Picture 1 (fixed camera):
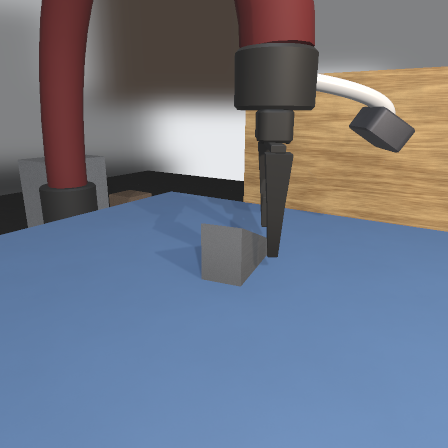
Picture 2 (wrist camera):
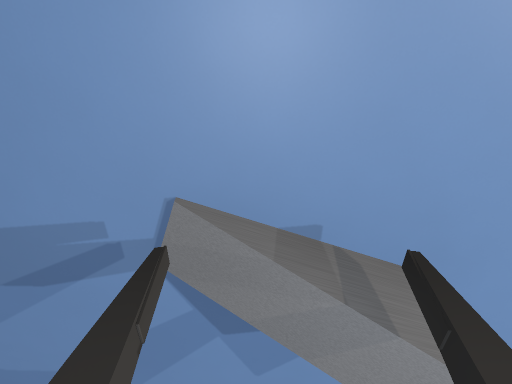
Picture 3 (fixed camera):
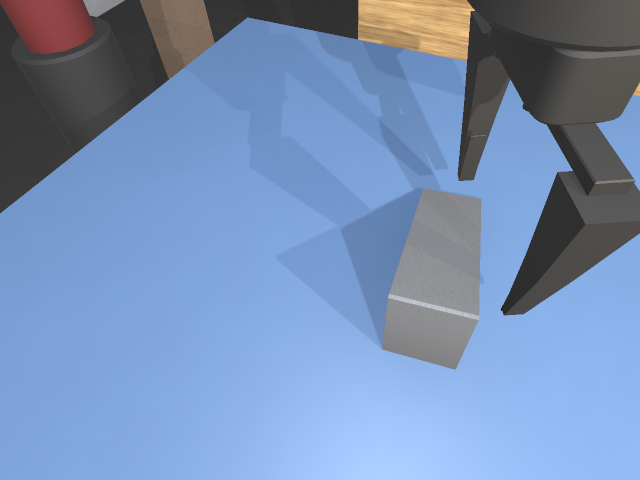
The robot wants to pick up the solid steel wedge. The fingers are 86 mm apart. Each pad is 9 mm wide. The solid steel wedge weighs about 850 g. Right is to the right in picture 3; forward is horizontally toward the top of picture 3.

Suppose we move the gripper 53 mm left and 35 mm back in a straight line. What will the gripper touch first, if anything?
The solid steel wedge
